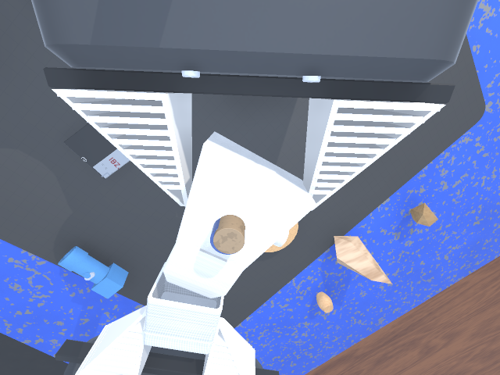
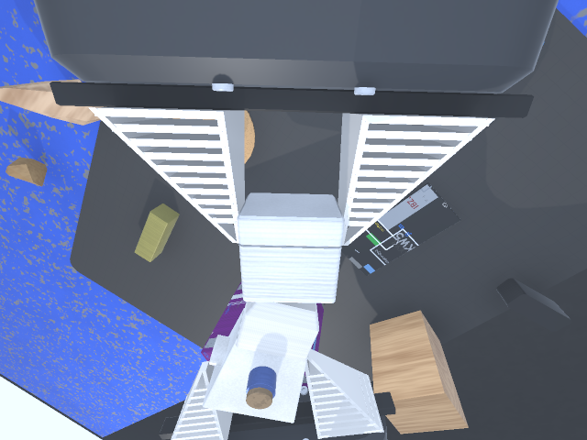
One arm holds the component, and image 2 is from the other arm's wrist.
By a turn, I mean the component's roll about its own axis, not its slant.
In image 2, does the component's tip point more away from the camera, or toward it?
Toward
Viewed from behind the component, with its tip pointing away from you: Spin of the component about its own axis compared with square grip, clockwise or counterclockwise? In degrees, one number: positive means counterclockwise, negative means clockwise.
+0.2
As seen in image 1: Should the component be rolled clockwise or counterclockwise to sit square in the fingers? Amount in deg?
0.2° clockwise
